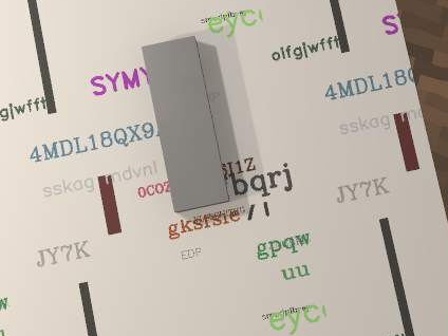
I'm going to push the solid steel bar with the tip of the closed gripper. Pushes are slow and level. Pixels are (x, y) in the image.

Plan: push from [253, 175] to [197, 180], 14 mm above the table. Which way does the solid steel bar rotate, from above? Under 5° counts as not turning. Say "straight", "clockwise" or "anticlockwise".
clockwise
